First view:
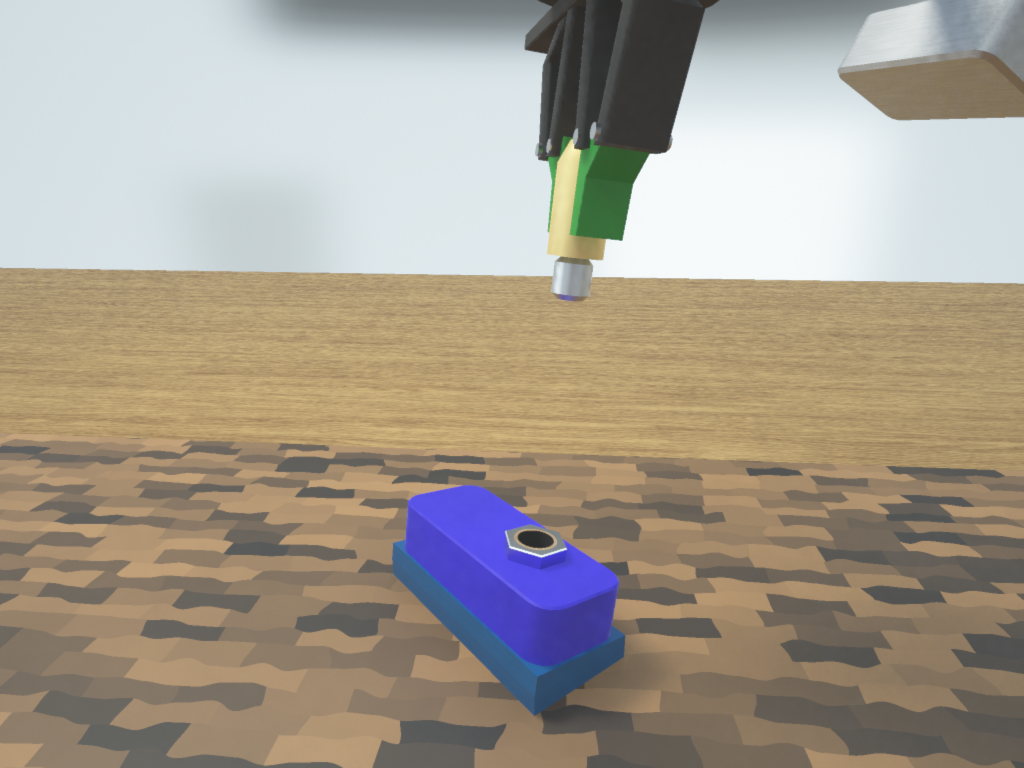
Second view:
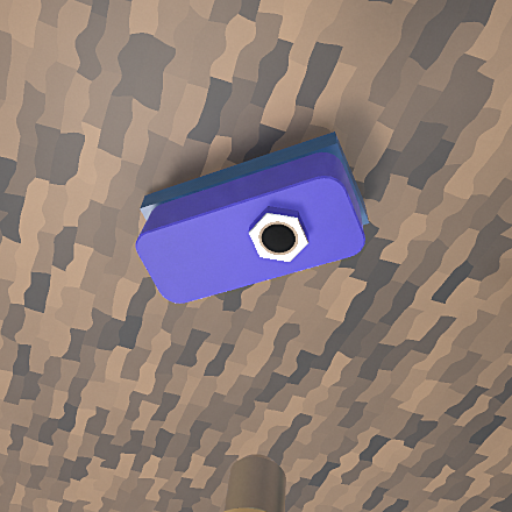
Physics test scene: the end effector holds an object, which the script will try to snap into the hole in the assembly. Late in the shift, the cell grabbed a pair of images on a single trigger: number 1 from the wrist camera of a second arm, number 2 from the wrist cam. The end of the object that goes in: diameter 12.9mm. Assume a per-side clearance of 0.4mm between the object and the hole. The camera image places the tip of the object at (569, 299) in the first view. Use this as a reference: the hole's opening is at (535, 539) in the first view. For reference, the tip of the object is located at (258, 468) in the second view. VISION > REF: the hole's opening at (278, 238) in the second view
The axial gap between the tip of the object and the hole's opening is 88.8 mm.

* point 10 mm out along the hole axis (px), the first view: (538, 514)
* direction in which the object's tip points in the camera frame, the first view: [-0.11, 0.97, 0.24]
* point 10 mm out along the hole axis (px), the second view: (277, 254)
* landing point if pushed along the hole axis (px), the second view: (278, 236)
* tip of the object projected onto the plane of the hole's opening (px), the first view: (537, 539)

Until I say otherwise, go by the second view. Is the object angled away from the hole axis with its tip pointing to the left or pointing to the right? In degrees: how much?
right, 1 degree

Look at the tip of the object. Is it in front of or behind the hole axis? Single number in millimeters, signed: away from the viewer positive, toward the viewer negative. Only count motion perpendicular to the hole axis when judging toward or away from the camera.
-0.9

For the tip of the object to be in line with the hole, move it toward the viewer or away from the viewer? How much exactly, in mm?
away, 0.9 mm
